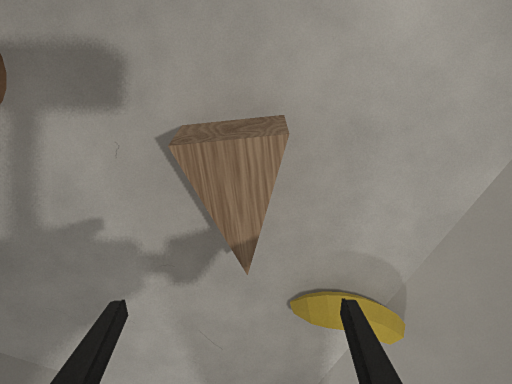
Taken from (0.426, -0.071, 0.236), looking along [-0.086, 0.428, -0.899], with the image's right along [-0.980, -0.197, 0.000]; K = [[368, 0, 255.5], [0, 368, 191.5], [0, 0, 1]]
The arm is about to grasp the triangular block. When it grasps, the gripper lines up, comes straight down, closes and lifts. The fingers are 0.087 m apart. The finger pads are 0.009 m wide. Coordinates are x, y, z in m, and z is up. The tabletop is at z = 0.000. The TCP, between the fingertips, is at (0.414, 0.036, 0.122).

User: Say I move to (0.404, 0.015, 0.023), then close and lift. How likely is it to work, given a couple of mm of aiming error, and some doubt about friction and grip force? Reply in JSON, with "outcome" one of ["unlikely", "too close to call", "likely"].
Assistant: {"outcome": "too close to call"}

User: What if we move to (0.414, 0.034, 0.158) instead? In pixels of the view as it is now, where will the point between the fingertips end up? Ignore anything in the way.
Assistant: (228, 383)

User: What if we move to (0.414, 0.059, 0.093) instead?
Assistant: (229, 298)

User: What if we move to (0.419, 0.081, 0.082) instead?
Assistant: (216, 313)

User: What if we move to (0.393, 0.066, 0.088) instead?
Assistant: (267, 308)

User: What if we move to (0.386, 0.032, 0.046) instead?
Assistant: (288, 217)

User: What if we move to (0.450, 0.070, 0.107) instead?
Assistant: (148, 325)
